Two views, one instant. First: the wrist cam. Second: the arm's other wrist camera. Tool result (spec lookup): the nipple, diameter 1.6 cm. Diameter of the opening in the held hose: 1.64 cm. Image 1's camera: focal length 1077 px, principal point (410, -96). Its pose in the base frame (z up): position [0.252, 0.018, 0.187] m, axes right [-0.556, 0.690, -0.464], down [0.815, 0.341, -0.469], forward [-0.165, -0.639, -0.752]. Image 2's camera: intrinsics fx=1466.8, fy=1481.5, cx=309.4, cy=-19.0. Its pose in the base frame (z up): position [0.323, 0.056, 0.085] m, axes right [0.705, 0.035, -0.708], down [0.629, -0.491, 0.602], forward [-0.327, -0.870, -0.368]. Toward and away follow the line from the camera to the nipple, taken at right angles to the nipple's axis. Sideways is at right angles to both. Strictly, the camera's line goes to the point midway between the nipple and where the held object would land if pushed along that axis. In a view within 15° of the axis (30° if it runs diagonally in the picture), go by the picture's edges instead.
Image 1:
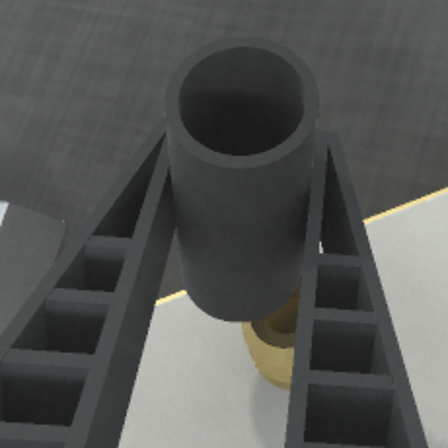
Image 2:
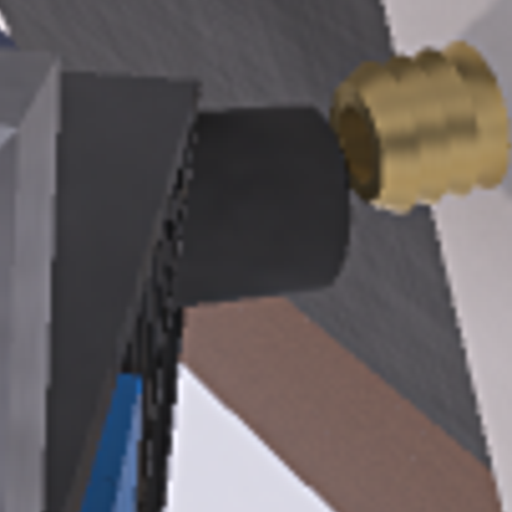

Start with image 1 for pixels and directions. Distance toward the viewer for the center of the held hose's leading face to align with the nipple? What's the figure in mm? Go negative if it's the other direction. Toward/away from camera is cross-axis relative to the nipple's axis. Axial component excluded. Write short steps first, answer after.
Image 1: leading end at (242, 262), nipple at (288, 308)
Image 2: leading end at (312, 196), nipple at (356, 143)
Let g be the gap along the axis, d the offset away from image 1's camera, and s the offset to the right in image 1
s ≈ -4.4 mm
In image 1 it looks 9.3 mm out along the axis: 0.41 g + 0.91 d + 0.03 s = 9.3
In image 2 it looks 6.0 mm out along the axis: 0.93 g + 0.38 d = 6.0
Solving: g = 2.7 mm, d = 9.1 mm
=> 9.1
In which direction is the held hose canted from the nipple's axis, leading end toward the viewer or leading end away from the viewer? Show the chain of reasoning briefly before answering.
If it were straight, the held hose would be seen about 27° from end-on
It's seen about 24° from end-on
Its back end leans 27 - 24 = 3° toward the viewer, so its leading end points away from the viewer
=> away
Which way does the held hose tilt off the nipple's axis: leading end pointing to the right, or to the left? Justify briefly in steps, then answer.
Leading end at (242, 262)
30 mm back along its center line: (242, 171)
If it were straight, that would be at (208, 170)
The difference has a component of 32.0 px to the right
At about 7.24 px/mm, that's 32.0 / 7.24 = 4.4 mm
Its back end leans asin(4.4 / 30) = 8° that way, so its leading end points to the left
=> left
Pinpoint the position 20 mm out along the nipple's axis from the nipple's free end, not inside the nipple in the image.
(270, 253)
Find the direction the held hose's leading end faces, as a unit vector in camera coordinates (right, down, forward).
[-0.12, 0.67, 0.73]
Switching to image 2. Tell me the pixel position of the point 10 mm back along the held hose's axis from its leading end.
(225, 204)
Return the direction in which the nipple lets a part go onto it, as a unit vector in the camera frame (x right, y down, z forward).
[0.91, -0.18, 0.37]
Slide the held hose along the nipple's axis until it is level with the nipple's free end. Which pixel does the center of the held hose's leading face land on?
(334, 190)
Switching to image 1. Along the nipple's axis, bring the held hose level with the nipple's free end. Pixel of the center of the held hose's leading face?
(245, 269)
